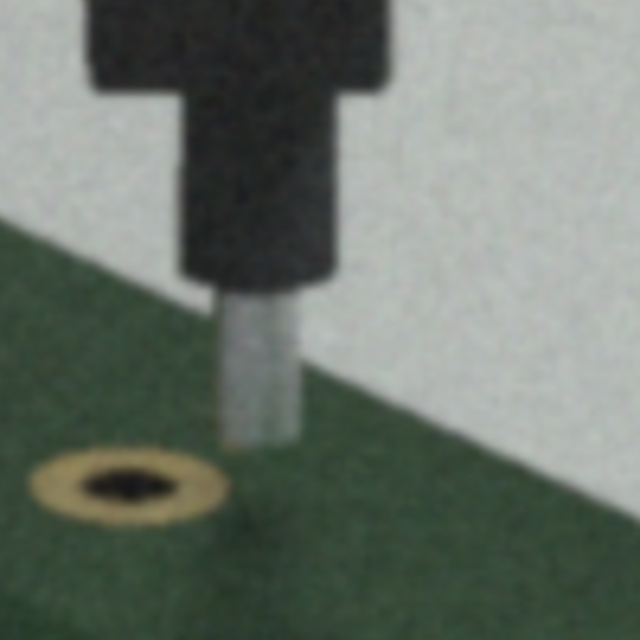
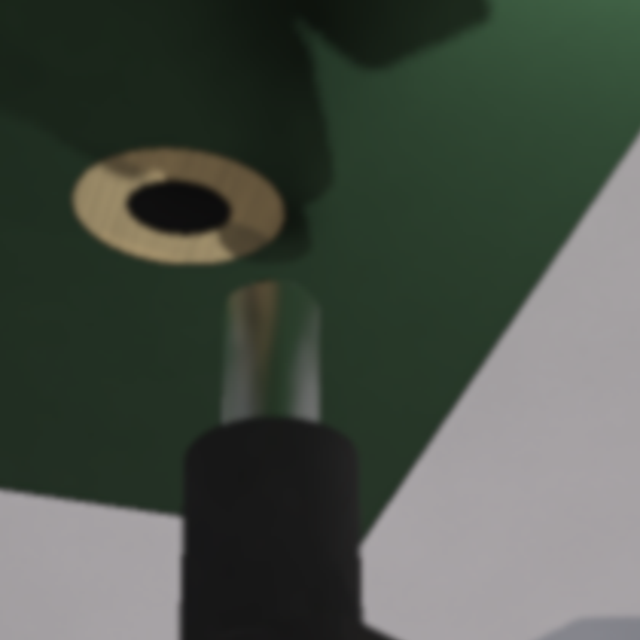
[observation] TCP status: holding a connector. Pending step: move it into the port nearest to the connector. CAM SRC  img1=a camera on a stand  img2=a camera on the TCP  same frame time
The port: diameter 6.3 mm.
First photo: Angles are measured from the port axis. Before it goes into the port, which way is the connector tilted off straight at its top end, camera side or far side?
Far side
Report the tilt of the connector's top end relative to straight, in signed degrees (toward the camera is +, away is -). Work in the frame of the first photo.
-6°
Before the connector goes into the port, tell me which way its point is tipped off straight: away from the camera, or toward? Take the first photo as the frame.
Toward
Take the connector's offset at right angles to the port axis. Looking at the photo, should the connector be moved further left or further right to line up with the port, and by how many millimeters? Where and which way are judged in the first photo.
Further left, 7.7 mm
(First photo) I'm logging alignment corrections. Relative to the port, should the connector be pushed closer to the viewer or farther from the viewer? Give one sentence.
It should be pushed closer to the viewer.
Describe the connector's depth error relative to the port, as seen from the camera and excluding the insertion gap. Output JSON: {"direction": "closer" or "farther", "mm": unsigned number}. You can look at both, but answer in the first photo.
{"direction": "farther", "mm": 0.9}
